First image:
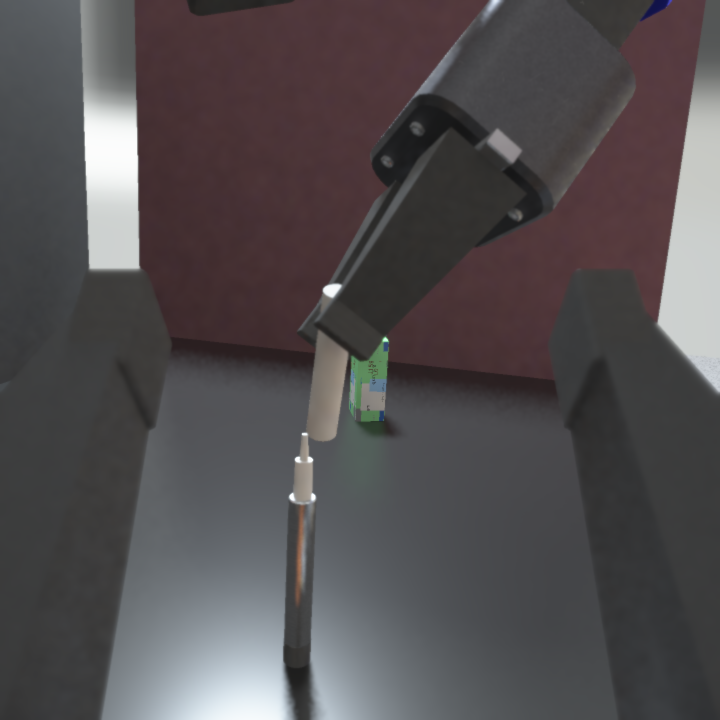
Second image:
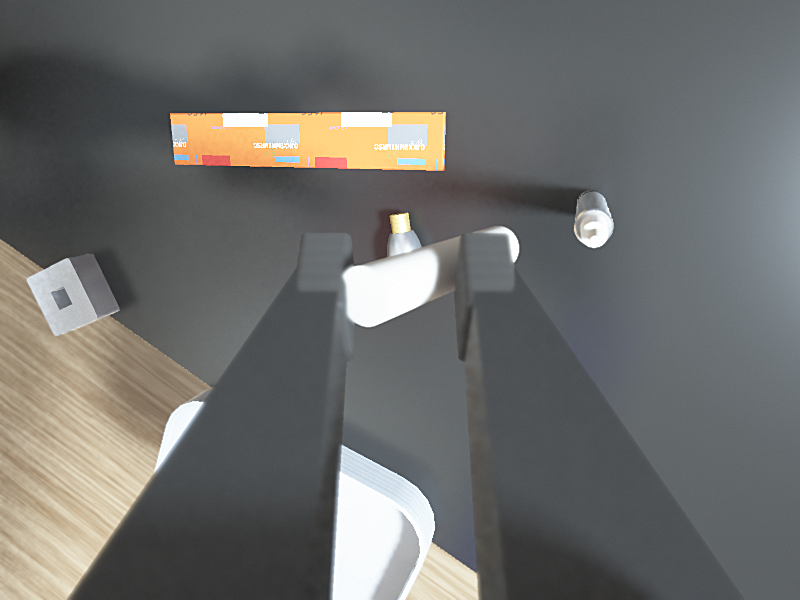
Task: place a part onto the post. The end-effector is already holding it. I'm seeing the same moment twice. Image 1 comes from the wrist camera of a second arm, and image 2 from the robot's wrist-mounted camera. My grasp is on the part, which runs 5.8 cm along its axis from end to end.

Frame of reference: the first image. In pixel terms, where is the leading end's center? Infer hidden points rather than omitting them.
[321, 432]

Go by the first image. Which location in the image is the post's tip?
[304, 434]

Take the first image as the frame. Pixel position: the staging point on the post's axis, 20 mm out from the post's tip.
[306, 386]

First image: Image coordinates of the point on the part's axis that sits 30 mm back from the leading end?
[330, 363]

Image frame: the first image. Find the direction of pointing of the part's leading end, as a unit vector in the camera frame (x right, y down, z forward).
[-0.14, 0.86, 0.49]

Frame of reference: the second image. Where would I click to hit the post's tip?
[594, 240]

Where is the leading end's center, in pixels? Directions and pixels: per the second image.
[498, 247]

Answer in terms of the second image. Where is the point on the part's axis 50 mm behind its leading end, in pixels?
[388, 287]

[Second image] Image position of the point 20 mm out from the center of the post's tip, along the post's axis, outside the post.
[596, 254]

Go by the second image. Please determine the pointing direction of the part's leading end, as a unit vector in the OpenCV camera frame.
[0.56, -0.23, 0.80]

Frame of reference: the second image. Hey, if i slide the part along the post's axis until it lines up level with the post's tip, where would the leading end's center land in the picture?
[503, 241]

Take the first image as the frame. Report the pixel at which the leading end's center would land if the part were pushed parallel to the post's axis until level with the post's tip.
[320, 455]

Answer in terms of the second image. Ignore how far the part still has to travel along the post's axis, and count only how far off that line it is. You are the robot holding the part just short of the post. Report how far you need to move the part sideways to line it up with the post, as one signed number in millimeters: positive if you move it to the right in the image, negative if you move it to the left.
+24.1 mm

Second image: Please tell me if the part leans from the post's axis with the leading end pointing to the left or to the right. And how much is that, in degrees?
right, 17 deg

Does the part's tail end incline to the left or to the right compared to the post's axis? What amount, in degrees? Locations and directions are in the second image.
left, 17 deg

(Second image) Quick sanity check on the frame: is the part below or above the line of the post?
Below
